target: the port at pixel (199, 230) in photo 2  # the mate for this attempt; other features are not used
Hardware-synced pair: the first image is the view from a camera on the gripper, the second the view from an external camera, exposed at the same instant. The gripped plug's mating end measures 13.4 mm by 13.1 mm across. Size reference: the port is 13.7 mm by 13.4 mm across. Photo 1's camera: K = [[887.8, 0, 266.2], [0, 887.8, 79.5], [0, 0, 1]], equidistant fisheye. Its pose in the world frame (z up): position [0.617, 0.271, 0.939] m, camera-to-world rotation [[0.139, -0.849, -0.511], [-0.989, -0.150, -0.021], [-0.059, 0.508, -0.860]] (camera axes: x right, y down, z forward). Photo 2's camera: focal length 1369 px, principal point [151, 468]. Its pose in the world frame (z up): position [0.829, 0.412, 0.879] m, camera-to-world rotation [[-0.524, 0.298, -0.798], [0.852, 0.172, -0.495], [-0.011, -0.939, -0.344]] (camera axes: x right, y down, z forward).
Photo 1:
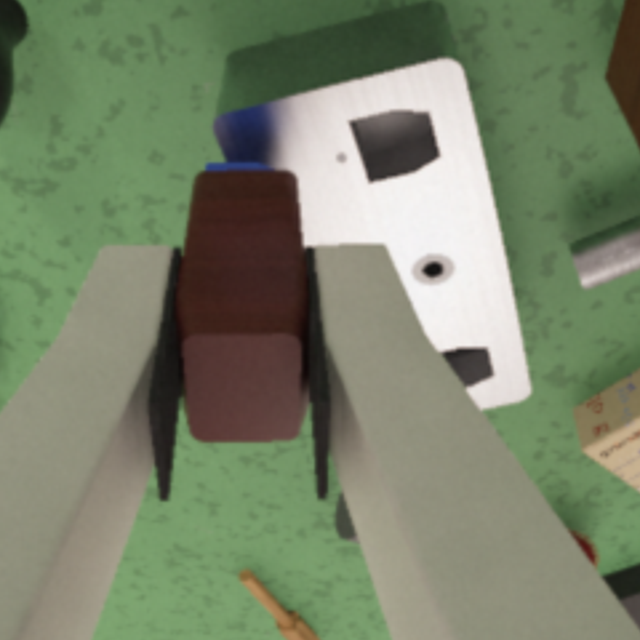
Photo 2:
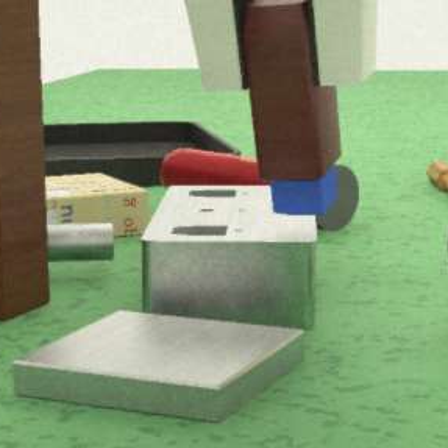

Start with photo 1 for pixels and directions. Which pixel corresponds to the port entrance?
[397, 144]
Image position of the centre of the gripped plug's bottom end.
[247, 198]
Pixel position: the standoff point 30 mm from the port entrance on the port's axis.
[410, 267]
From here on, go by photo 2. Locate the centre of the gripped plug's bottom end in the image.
[304, 206]
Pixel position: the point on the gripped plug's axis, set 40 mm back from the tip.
[288, 38]
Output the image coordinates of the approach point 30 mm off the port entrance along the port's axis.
[199, 105]
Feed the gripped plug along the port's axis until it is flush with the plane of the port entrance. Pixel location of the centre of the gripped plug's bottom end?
[303, 231]
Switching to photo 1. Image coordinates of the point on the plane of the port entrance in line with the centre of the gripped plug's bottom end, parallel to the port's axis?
[250, 176]
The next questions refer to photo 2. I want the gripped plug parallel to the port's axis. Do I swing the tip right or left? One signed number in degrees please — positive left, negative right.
7.1
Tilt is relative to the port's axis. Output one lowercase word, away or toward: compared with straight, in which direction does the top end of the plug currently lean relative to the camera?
toward
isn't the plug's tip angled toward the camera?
no
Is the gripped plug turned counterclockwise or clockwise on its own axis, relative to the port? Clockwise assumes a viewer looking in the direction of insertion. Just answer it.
Clockwise
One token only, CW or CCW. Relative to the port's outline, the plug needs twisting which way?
CCW
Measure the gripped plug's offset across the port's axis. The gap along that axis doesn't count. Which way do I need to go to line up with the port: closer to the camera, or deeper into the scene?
Deeper into the scene.
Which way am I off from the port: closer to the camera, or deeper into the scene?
Closer to the camera.
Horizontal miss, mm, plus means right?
25.5 mm
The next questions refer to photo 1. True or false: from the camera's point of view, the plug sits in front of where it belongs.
False
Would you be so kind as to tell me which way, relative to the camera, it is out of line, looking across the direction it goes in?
Away from the camera
